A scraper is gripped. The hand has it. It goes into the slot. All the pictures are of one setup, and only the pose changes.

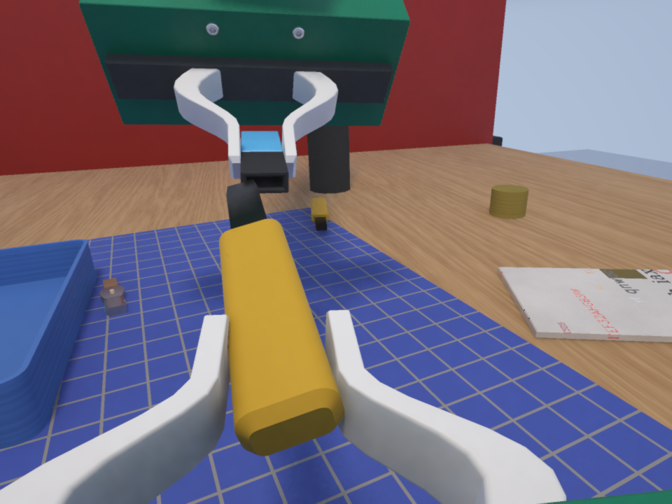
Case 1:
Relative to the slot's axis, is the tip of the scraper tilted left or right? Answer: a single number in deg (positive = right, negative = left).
-4.8

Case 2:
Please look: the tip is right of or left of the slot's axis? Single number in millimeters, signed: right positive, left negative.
-8.3

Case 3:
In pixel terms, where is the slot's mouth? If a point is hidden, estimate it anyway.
[265, 182]

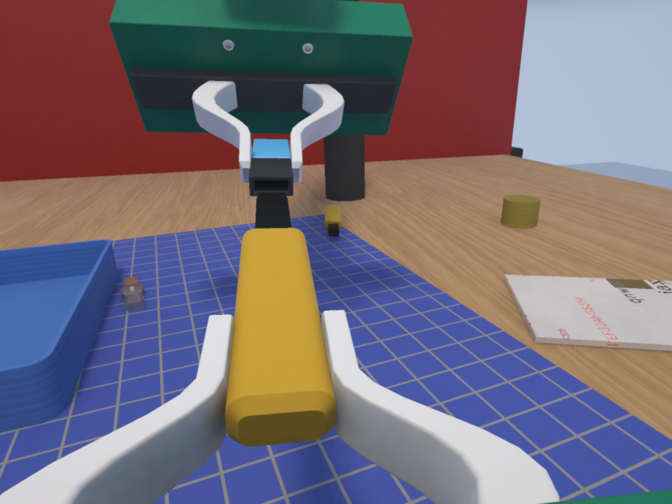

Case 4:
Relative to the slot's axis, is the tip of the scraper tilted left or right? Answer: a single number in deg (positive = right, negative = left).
-0.8

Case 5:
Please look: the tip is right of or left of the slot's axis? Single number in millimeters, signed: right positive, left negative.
0.1

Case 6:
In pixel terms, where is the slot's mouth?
[271, 186]

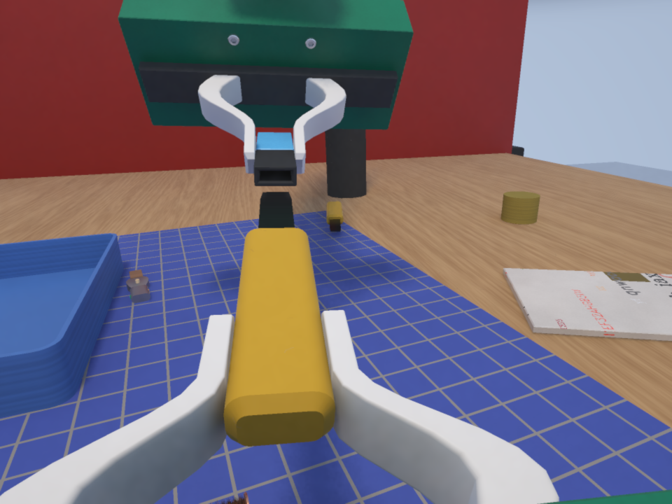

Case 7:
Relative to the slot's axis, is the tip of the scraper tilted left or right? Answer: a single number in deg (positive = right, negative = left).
0.0

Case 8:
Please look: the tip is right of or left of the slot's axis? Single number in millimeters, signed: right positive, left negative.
0.0

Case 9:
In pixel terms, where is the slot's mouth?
[275, 176]

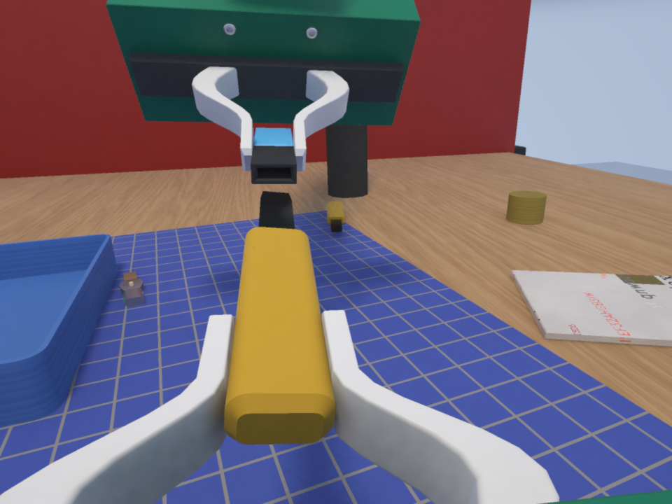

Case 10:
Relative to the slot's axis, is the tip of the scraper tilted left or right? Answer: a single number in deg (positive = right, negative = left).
0.0

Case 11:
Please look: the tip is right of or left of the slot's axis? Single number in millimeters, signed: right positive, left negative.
0.5

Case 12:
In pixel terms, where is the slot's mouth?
[274, 174]
